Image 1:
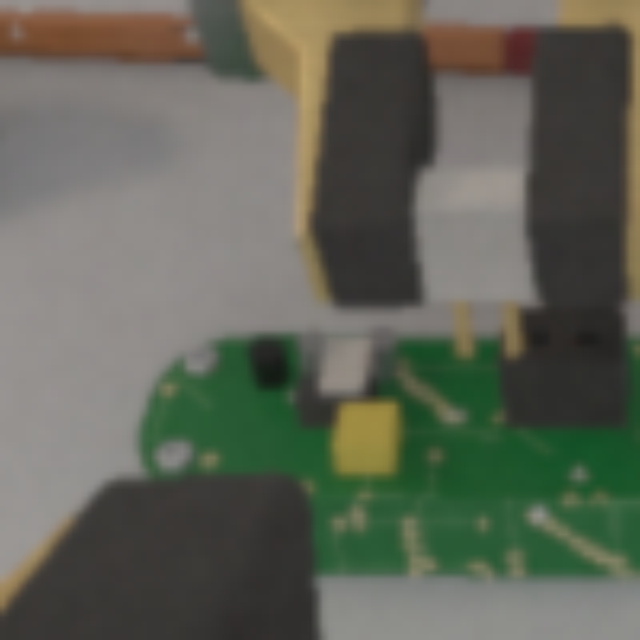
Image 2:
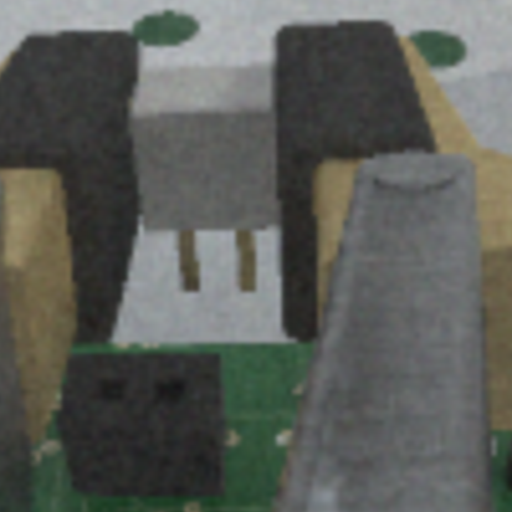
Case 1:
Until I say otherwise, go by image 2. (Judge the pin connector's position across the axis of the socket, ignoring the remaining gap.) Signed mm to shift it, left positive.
8.1 mm
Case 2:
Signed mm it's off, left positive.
-8.1 mm
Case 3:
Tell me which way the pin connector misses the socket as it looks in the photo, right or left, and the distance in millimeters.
Right, 8.1 millimeters
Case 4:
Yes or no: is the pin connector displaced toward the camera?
No
